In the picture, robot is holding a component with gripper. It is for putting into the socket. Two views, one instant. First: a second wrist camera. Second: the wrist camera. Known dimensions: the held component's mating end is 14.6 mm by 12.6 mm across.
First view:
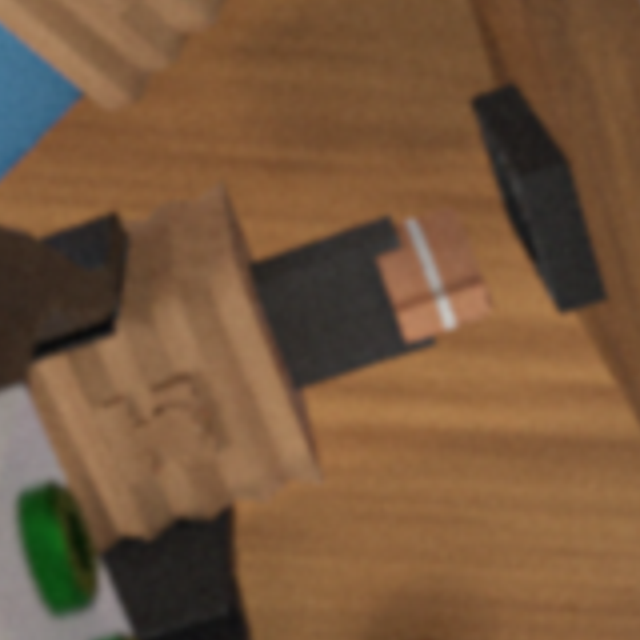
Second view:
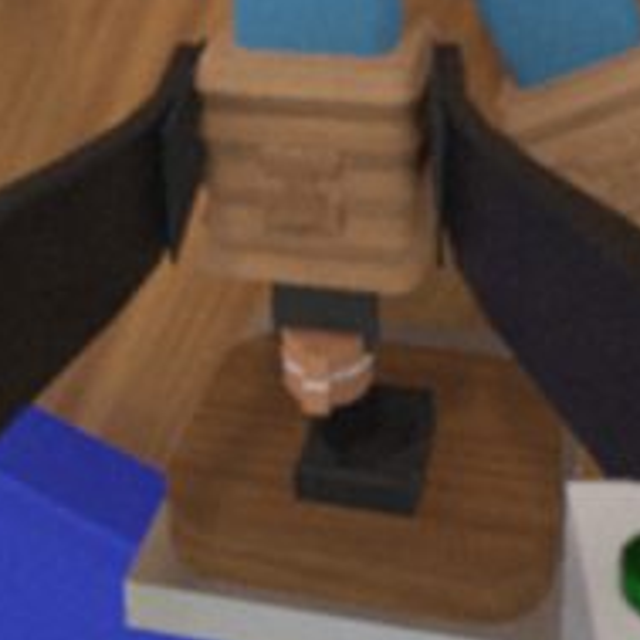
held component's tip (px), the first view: [472, 259]
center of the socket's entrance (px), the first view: [511, 202]
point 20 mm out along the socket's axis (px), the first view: [334, 263]
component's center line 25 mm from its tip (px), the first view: [259, 331]
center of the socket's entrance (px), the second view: [368, 426]
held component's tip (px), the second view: [327, 378]
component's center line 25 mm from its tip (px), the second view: [324, 225]
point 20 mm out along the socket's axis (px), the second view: [366, 304]
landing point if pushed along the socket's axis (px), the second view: [328, 412]
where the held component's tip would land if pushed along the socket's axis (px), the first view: [522, 242]
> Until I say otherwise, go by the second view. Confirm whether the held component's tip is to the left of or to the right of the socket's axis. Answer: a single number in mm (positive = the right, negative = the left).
-5.7
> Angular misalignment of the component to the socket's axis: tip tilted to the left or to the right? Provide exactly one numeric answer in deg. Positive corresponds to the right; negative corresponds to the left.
0
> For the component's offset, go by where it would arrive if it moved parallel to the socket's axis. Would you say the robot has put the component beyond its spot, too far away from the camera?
Yes
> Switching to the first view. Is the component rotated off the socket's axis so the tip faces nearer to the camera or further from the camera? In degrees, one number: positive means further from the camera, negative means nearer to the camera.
0
